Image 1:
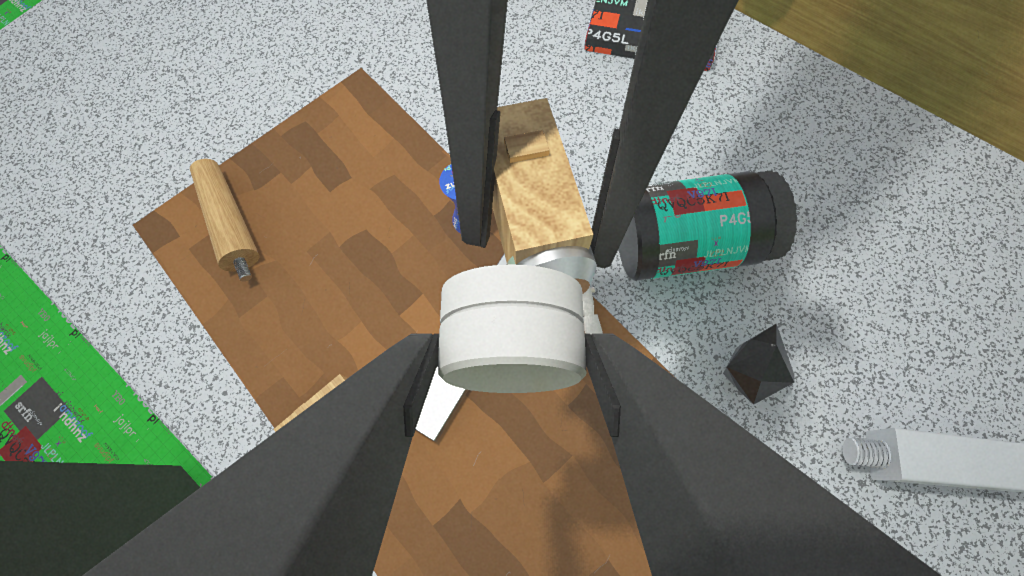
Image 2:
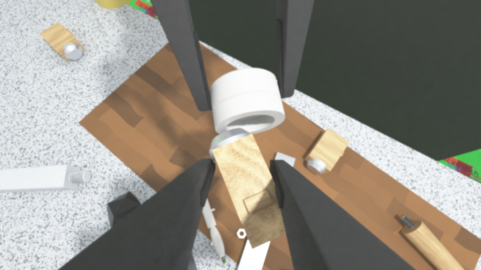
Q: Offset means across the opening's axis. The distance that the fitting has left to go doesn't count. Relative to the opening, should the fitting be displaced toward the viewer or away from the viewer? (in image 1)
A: Toward the viewer
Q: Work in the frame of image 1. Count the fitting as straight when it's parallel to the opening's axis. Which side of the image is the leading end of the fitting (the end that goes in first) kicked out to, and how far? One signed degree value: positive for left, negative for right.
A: -13°
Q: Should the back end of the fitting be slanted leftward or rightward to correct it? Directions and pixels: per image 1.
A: It should be slanted rightward.
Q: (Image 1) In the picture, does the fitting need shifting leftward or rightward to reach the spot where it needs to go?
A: It needs shifting leftward.
